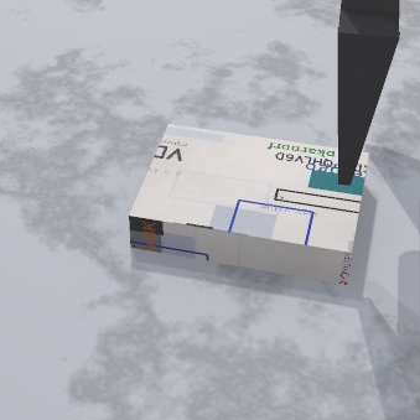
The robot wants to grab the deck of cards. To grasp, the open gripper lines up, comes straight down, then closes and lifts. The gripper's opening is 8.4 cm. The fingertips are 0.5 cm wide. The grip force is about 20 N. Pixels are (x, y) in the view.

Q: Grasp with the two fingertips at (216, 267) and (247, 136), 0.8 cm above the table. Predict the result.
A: It's held firmly, and lifts cleanly.
